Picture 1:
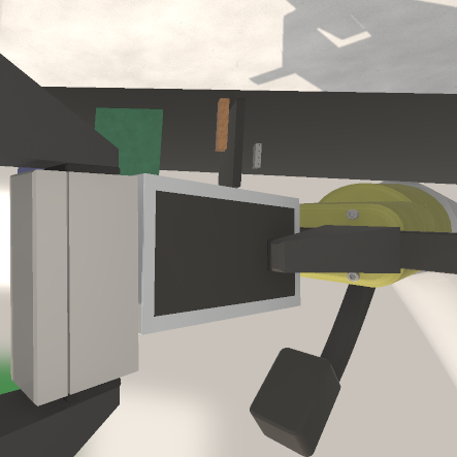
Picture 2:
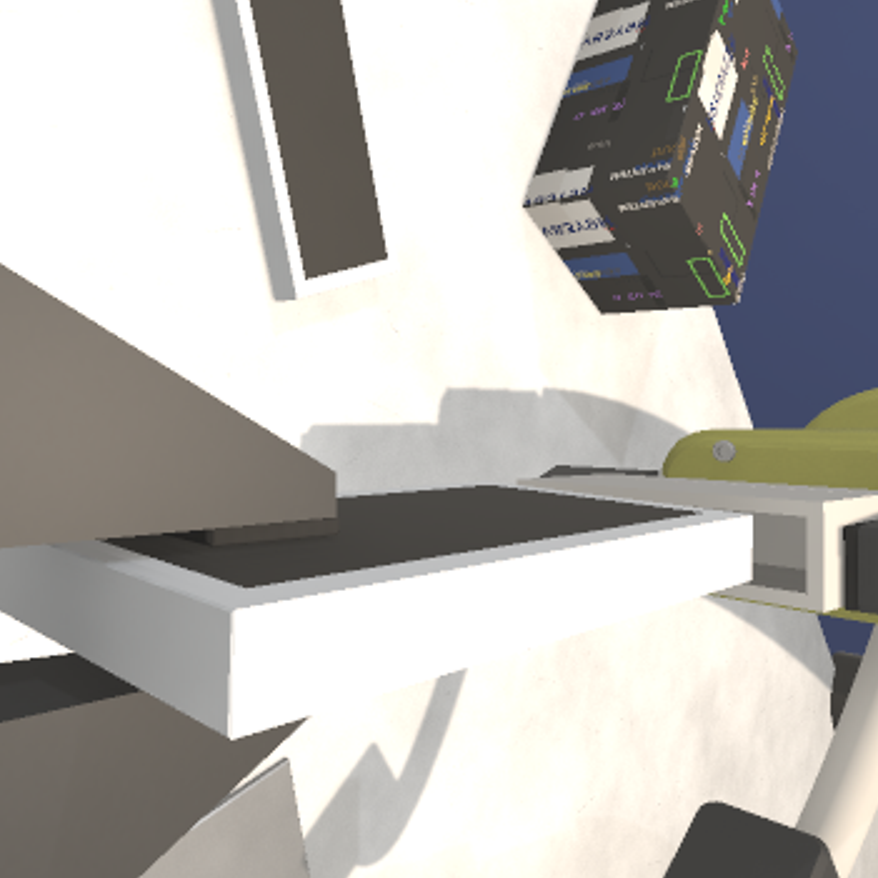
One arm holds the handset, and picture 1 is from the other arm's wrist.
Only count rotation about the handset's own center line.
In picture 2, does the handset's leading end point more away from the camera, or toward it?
Away
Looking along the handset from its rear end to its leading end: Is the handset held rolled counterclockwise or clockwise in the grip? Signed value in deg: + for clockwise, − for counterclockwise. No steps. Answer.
3
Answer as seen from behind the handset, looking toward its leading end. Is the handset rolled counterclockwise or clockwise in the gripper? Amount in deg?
Clockwise, 3°
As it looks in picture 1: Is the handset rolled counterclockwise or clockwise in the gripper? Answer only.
Counterclockwise
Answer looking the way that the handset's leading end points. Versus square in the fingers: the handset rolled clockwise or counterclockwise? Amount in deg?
Clockwise, 3°
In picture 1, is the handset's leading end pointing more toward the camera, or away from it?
Toward
